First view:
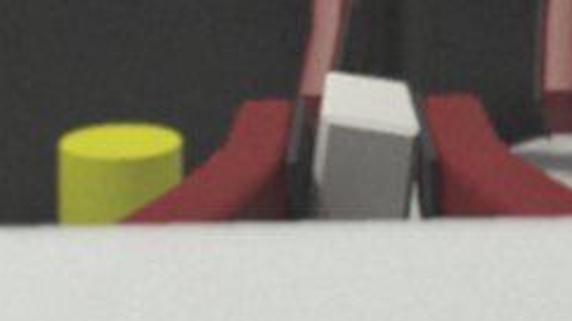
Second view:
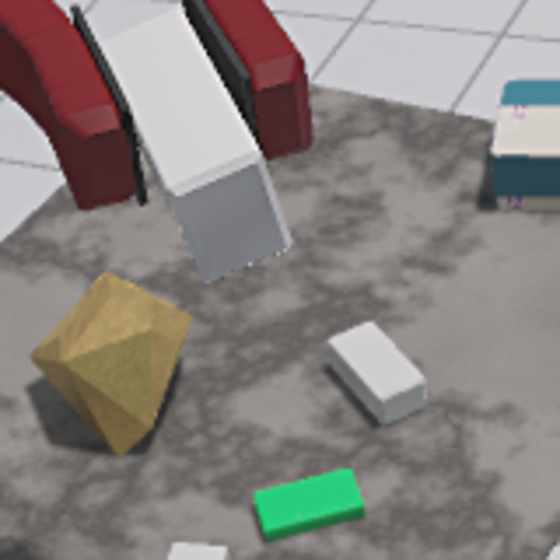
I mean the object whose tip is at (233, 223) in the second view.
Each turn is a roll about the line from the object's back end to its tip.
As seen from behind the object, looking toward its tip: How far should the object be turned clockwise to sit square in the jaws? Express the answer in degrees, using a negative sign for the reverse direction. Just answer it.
-10
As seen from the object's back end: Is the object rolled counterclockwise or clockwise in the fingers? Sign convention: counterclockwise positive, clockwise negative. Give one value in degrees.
-10
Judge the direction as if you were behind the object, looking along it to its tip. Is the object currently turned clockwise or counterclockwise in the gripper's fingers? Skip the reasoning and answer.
Clockwise
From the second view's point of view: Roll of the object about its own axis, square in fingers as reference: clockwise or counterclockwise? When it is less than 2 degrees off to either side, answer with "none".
Counterclockwise
